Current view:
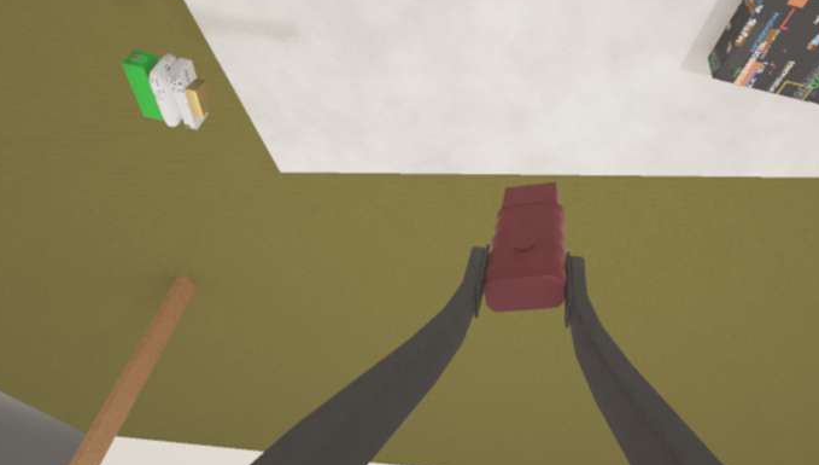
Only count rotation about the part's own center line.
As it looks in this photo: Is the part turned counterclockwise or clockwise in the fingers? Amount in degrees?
Counterclockwise, 12°
